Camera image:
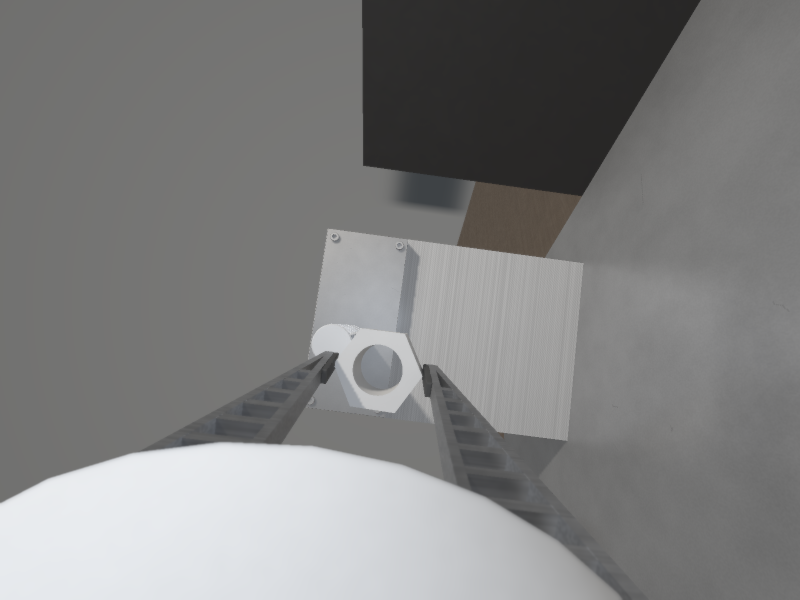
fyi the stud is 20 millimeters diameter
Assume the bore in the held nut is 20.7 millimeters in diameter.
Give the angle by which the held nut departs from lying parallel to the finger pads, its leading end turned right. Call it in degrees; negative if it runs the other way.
6

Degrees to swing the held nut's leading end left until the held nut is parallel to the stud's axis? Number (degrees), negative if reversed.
6

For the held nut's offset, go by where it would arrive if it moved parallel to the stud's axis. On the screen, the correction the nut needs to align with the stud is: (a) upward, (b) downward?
(a) upward

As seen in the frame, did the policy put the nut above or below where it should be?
Below

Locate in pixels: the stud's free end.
(331, 344)

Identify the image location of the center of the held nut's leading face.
(383, 366)

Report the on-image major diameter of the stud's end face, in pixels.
39 px

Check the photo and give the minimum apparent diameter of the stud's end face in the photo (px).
38 px

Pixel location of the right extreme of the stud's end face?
(351, 344)

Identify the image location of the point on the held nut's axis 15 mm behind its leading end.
(378, 369)

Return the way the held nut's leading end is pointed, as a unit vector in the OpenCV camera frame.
[0.08, 0.09, 0.99]

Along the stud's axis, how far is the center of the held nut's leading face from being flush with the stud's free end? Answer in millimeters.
Can't tell exactly from nearly end-on: roughly 0 to 10 mm. A side view would help.

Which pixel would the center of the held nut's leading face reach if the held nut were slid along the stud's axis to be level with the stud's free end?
(383, 365)

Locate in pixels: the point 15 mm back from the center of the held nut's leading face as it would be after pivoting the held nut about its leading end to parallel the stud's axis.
(382, 369)
